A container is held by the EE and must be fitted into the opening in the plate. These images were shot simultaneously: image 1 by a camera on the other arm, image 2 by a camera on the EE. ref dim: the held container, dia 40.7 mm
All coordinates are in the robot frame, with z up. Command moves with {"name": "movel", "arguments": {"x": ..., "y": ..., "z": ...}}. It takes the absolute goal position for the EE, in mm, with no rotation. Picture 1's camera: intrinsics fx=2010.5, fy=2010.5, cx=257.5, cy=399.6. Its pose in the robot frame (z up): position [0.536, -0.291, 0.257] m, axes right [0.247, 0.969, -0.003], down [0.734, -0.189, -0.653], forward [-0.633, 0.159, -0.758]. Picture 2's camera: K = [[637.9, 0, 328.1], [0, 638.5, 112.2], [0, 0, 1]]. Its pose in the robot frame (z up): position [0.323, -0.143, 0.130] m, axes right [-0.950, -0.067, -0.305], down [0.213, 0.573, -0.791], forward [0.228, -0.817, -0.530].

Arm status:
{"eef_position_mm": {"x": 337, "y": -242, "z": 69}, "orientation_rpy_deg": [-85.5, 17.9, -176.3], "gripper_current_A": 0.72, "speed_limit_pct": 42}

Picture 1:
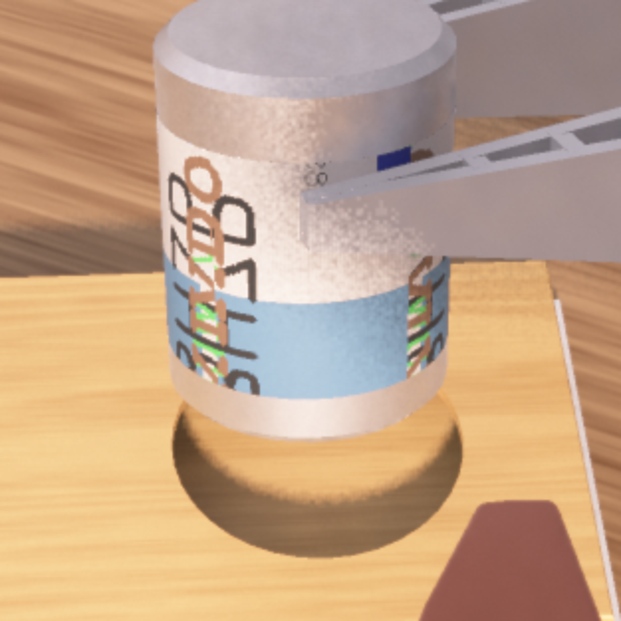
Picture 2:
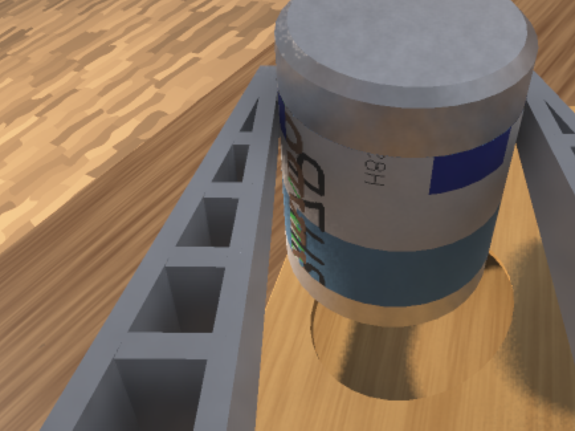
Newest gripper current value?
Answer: 0.72 A
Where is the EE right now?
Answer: {"x": 337, "y": -242, "z": 69}
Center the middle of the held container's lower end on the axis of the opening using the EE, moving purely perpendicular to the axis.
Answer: {"name": "movel", "arguments": {"x": 336, "y": -240, "z": 69}}
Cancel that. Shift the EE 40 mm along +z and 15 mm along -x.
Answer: {"name": "movel", "arguments": {"x": 322, "y": -242, "z": 109}}
